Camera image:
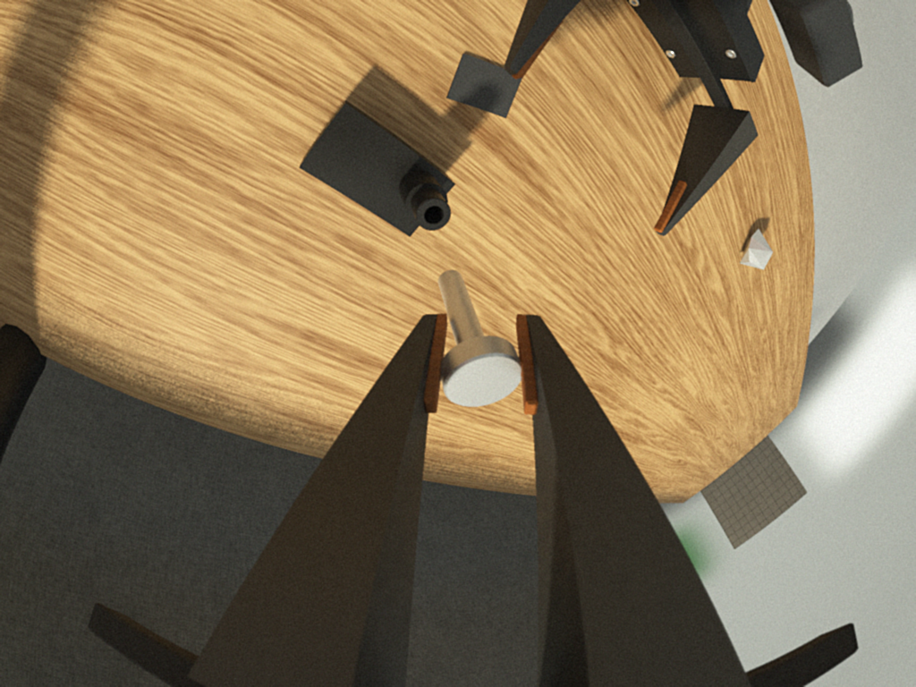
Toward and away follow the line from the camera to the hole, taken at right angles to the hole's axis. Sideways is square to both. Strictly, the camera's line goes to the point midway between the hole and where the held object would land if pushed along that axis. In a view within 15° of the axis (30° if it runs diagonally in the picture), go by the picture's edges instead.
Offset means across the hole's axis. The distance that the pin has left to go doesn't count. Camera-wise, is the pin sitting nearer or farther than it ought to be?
farther
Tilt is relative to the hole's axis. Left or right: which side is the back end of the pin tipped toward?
Left
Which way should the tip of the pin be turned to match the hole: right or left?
Left
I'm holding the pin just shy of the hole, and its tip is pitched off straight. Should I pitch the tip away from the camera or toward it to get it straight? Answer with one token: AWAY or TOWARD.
AWAY
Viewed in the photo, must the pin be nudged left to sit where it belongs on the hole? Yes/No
No
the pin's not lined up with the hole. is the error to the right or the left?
to the left
